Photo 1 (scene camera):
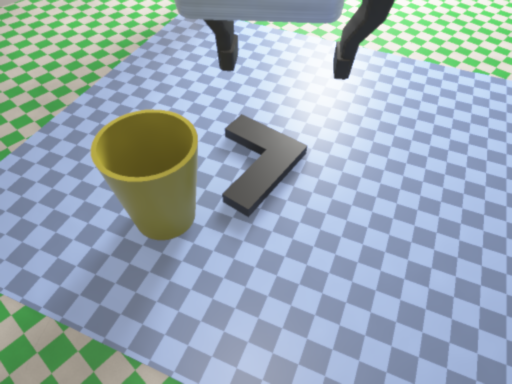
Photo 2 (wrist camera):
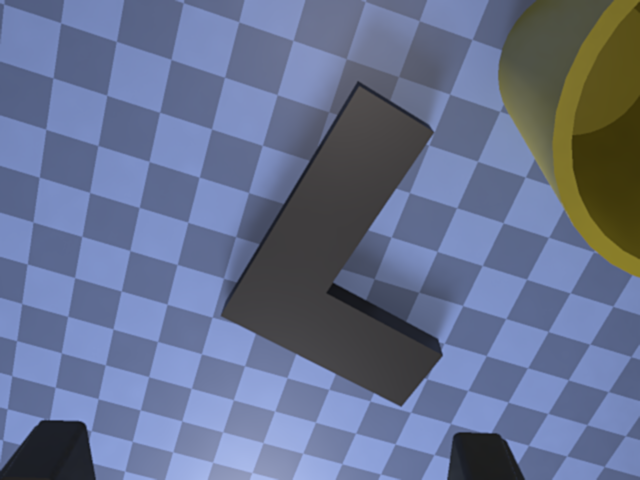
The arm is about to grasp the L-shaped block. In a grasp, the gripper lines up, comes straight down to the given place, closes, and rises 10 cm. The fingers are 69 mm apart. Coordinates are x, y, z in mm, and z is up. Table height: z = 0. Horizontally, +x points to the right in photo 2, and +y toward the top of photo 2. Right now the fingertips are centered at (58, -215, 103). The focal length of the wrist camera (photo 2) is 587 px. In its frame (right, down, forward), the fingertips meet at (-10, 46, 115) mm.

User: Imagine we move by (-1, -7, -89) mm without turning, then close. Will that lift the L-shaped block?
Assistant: No

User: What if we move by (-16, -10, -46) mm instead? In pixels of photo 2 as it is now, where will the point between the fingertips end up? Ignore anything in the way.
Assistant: (228, 375)

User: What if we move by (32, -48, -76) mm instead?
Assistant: (389, 413)

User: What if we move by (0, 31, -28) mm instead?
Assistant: (278, 270)

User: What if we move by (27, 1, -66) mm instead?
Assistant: (380, 304)

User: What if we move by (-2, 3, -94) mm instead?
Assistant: (290, 258)

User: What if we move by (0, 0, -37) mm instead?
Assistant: (284, 363)
